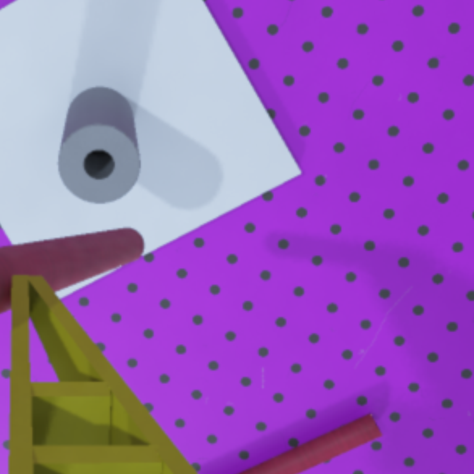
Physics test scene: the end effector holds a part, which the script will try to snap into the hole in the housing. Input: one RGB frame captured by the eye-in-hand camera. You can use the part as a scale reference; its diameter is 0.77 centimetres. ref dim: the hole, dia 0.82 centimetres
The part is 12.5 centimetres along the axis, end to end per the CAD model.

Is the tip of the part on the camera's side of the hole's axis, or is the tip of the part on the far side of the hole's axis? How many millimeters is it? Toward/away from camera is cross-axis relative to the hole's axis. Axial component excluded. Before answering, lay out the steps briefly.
Tip at [127, 244], hole at [98, 164]
Gap along the axis ≈ 36.4 mm
Pushed straight in, it lands at [123, 194]
Its miss has a component of 30.2 px away from the camera
Scale that way ≈ 3.66 px/mm
Offset = 30.2 / 3.66 = 8.3 mm
Answer: Far side, 8.3 mm

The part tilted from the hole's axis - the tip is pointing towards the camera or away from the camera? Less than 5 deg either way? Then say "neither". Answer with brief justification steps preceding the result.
Tip at [127, 244]
50 mm back along its center line: [77, 258]
If it were straight, that would be at [135, 355]
The difference has a component of 88.0 px towards the camera
At about 5.66 px/mm, that's 88.0 / 5.66 = 15.5 mm
Its tail end leans asin(15.5 / 50) = 18° that way, so its tip points away from the camera
Answer: Away

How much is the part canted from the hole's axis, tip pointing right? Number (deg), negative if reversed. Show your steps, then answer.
Tip at [127, 244]
50 mm back along its center line: [77, 258]
If it were straight, that would be at [135, 355]
The difference has a component of 55.8 px left
At about 6.05 px/mm, that's 55.8 / 6.05 = 9.2 mm
Its tail end leans asin(9.2 / 50) = 11° that way, so its tip points right
Answer: 11
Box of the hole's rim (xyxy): [83, 149, 114, 179]
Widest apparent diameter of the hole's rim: 31 px
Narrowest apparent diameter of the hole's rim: 30 px
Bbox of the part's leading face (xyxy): [110, 227, 144, 262]
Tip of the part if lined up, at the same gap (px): [97, 209]
